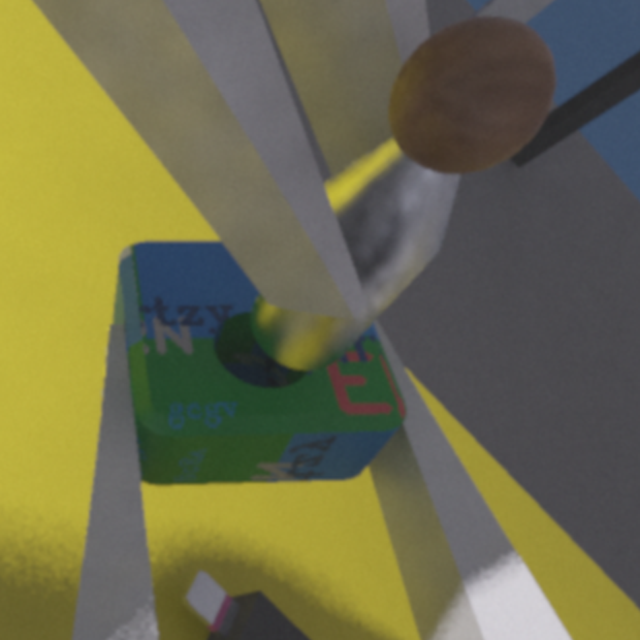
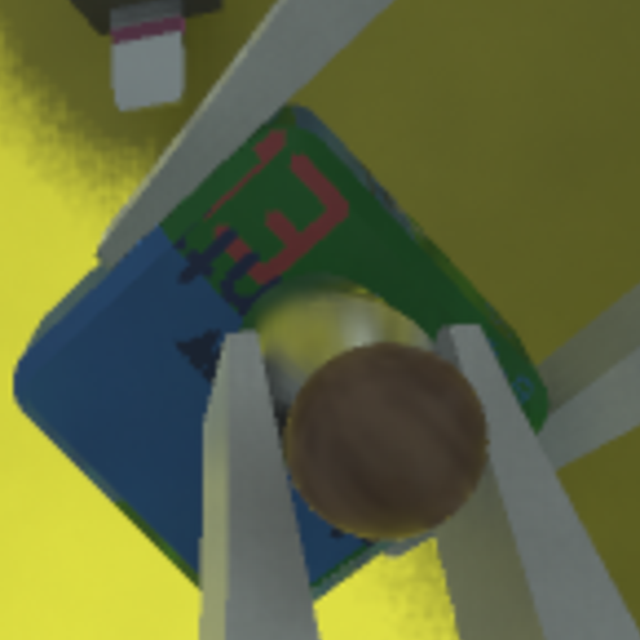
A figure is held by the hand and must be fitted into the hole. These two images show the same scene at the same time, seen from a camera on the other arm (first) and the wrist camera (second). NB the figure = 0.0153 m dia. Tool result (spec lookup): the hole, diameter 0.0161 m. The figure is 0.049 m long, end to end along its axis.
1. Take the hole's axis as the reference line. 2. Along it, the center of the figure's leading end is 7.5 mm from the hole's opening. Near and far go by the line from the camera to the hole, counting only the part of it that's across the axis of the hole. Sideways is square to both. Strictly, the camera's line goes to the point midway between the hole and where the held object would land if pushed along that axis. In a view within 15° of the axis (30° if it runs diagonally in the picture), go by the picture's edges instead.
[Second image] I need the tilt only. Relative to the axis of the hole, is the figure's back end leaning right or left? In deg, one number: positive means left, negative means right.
-6

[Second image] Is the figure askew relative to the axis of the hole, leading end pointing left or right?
left

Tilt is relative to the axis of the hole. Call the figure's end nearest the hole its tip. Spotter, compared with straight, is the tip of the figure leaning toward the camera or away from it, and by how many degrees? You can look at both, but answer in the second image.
Away from the camera, 8°

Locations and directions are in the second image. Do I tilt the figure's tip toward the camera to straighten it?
Yes.

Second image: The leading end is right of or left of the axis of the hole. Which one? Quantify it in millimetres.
0 mm

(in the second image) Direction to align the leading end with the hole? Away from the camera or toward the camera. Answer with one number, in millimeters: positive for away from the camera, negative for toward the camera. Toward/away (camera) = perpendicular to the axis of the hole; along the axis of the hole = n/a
4

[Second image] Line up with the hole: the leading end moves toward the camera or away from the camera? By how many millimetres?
away, 4 mm

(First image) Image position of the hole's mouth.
[262, 348]

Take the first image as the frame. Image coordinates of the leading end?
[298, 327]

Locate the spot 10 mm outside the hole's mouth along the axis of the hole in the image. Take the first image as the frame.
[279, 306]

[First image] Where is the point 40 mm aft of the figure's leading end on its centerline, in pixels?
[455, 115]

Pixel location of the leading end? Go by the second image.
[313, 351]

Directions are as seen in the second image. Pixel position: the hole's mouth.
[317, 363]

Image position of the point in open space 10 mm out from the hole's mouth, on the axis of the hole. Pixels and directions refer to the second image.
[319, 394]

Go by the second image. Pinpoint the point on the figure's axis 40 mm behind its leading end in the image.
[380, 435]

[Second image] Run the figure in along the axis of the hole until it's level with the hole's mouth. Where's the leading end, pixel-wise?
[312, 329]

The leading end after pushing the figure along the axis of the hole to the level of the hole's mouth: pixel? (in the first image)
[284, 357]

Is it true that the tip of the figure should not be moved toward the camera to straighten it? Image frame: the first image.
No
